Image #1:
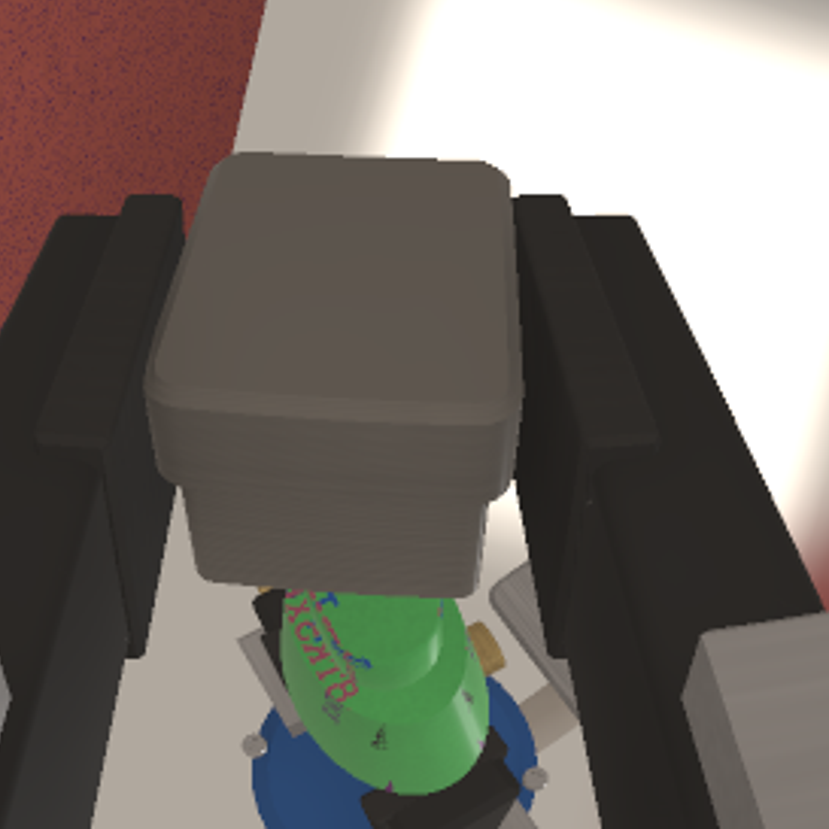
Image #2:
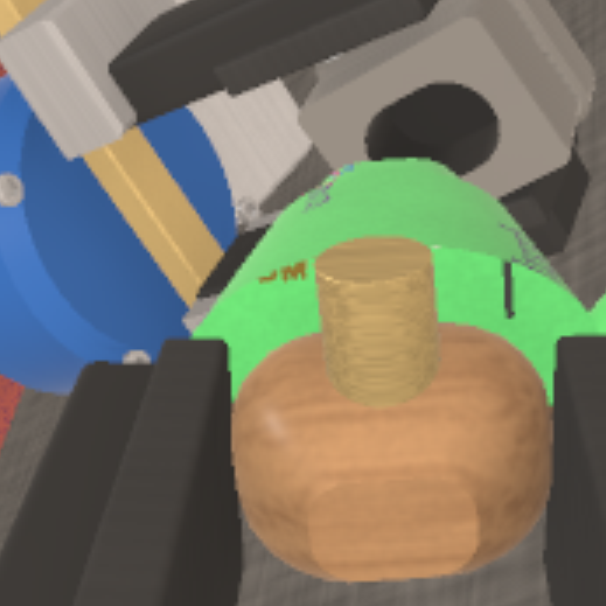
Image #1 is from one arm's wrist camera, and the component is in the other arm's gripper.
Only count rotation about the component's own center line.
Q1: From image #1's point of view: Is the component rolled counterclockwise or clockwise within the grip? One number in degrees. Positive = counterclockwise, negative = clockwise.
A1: -4.2
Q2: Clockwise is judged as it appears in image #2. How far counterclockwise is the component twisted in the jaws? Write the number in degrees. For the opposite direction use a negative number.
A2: 4.2
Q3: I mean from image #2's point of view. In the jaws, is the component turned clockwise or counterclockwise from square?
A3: Counterclockwise
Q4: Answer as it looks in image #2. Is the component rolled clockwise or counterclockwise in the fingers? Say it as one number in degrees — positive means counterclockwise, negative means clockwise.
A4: 4.2
